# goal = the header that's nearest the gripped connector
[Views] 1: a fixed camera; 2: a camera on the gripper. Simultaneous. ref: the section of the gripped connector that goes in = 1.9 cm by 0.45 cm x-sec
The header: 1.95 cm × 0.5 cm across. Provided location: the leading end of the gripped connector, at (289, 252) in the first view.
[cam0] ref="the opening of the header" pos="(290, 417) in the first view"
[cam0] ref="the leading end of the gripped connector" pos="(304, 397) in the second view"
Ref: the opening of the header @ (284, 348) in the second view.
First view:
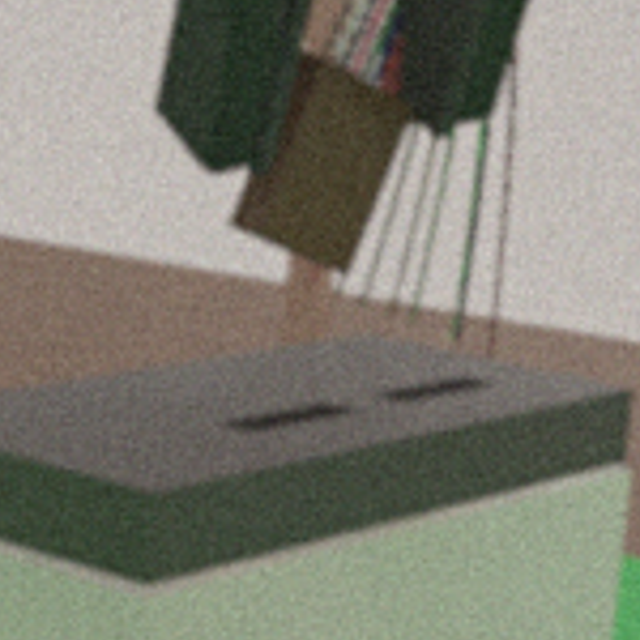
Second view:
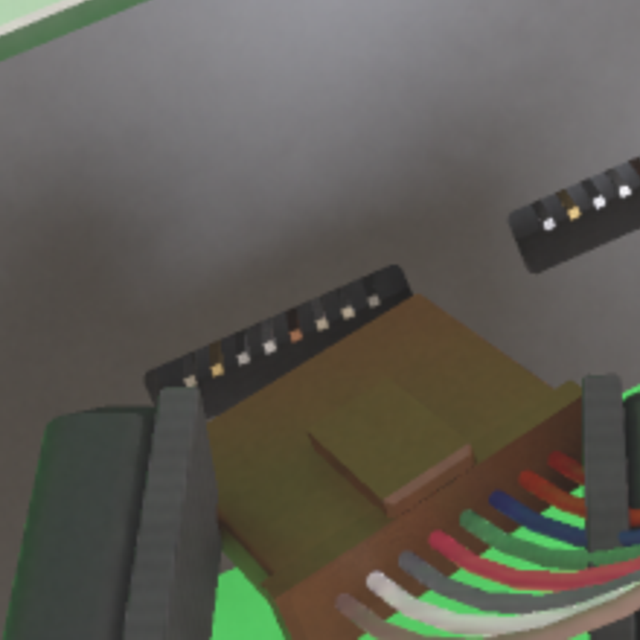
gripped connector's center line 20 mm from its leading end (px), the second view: (450, 527)
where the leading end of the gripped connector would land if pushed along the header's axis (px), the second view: (286, 302)

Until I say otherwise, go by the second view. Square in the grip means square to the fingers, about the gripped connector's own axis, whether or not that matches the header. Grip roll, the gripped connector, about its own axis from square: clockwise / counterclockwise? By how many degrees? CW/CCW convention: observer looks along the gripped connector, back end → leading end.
counterclockwise, 19°
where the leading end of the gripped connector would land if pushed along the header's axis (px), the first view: (277, 410)
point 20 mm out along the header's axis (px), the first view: (304, 235)

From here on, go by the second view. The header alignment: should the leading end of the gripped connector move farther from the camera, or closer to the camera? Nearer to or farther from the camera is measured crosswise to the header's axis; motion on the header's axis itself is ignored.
farther

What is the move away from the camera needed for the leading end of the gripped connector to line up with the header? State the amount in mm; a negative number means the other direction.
3.3
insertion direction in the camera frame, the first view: [-0.07, 0.97, 0.22]
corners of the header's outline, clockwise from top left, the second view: (140, 374), (399, 261), (425, 323), (167, 437)
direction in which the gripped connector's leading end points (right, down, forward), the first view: [-0.37, 0.93, 0.07]

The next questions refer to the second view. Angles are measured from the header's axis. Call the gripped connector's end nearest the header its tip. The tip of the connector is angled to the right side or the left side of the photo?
It is angled to the left side.

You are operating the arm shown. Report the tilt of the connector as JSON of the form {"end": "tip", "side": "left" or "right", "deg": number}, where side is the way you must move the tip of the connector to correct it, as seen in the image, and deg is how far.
{"end": "tip", "side": "right", "deg": 19}
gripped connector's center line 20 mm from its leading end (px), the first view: (357, 80)

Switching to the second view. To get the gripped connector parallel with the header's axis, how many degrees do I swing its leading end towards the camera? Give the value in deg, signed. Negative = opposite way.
-5

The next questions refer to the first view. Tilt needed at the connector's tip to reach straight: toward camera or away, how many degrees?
Away, 9°

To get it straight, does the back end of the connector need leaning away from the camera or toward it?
Toward the camera
